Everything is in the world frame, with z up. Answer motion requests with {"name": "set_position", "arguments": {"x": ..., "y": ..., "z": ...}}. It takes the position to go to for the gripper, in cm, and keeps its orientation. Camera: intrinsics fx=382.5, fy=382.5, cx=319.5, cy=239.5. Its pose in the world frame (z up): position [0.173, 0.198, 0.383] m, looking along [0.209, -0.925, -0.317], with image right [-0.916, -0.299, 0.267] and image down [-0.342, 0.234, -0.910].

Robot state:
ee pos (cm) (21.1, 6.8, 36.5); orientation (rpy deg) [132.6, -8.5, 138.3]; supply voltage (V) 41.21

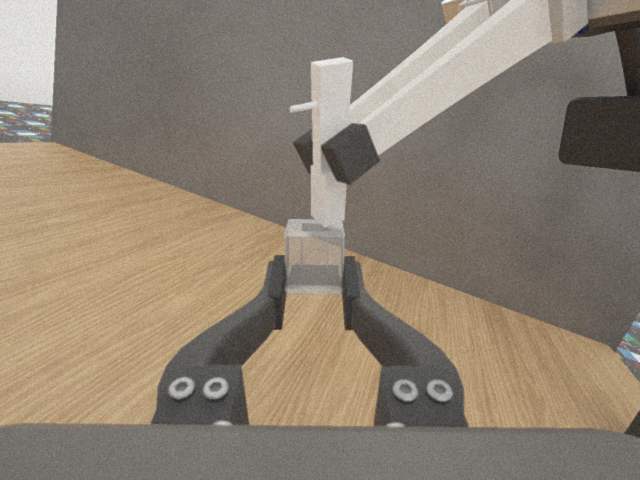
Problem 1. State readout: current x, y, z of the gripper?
(21.1, 6.8, 36.5)
